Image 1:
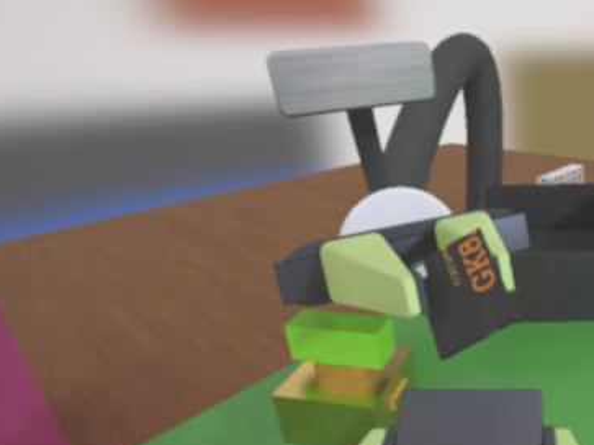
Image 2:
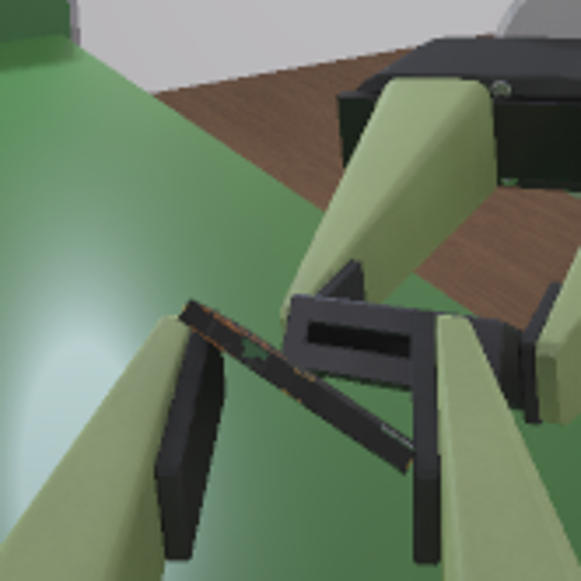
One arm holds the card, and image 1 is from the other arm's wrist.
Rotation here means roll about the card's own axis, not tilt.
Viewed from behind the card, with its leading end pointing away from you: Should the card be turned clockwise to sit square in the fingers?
no

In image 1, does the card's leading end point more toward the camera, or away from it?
toward

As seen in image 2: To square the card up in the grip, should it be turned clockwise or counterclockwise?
counterclockwise

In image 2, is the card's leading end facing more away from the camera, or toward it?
away
